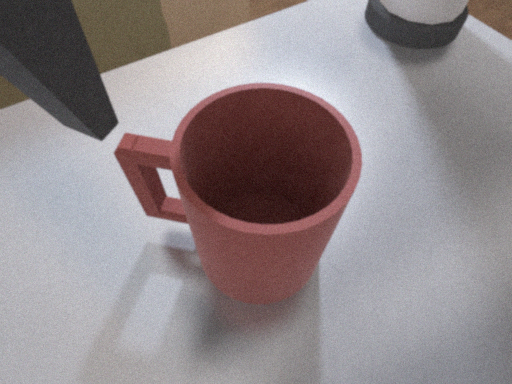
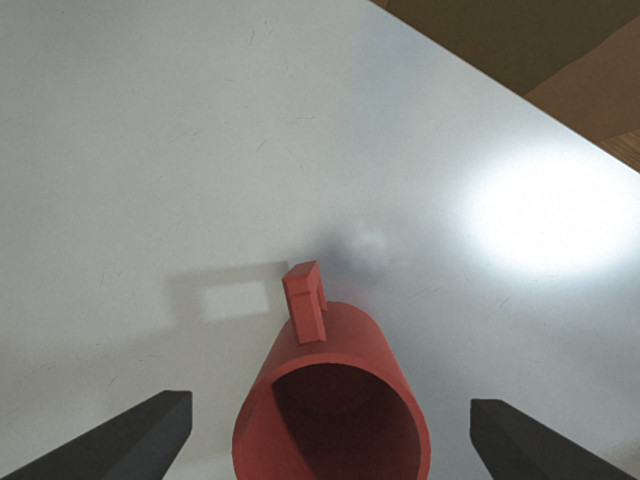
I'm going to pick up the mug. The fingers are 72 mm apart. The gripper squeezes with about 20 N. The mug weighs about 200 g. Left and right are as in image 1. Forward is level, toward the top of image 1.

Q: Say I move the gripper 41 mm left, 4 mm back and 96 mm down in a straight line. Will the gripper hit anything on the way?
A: No
